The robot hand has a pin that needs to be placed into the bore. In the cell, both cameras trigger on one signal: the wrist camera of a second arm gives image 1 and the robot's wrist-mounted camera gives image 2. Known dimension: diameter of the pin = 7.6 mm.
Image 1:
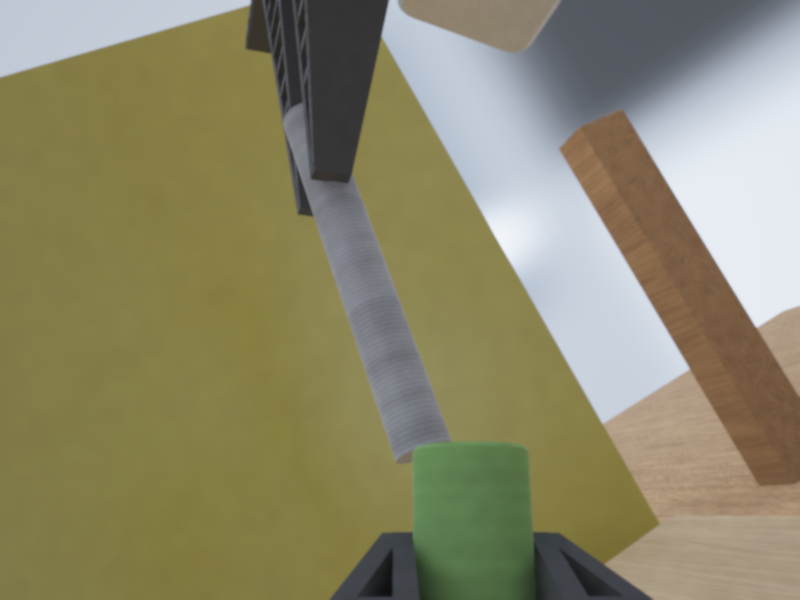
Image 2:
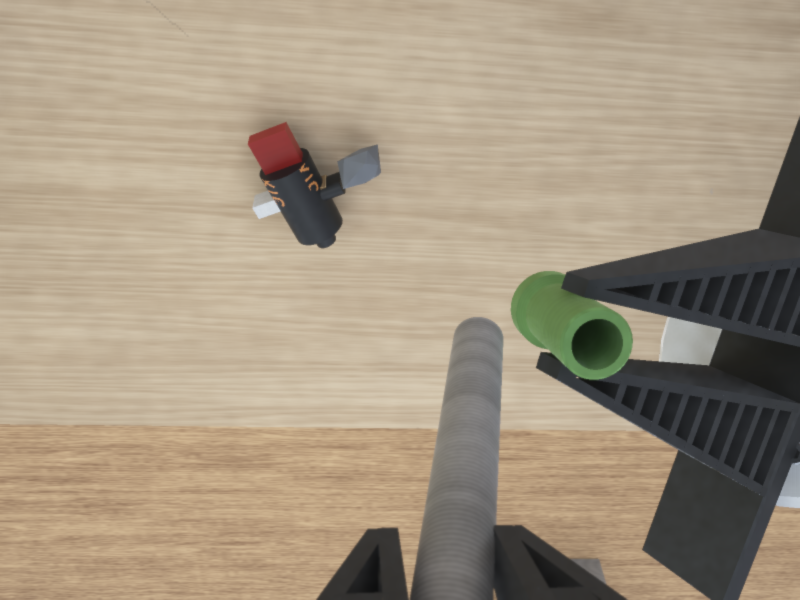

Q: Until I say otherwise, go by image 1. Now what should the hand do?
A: Swing the pin's tail end 19° right and 6° closer to the camera, pivoting on its tip. Shift the pin 5 mm right and 18 mm closer to the camera. Then push it straight in.

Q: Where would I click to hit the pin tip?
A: [424, 452]

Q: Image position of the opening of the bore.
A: [470, 447]

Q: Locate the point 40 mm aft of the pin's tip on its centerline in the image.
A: [335, 201]

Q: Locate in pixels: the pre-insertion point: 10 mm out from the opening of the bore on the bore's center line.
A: [467, 352]

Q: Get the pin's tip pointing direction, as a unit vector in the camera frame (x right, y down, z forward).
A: [0.32, 0.86, -0.40]

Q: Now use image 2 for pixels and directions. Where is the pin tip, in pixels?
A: [478, 338]

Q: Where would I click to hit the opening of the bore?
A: [597, 344]

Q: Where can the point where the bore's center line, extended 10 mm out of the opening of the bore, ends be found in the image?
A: [620, 361]

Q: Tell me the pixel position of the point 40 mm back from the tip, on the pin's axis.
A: [458, 528]

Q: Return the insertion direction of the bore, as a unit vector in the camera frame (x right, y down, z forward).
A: [-0.06, -0.18, 0.98]

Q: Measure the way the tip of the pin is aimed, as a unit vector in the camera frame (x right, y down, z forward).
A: [0.15, -0.44, 0.88]

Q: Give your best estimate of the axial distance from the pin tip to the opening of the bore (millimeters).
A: 1 mm

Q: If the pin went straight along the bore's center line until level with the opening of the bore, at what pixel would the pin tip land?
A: [476, 336]

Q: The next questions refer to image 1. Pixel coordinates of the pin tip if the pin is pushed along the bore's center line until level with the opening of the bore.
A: [424, 464]

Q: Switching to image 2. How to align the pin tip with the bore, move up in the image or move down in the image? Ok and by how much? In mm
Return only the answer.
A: down, 2 mm

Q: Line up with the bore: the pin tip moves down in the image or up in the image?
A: down
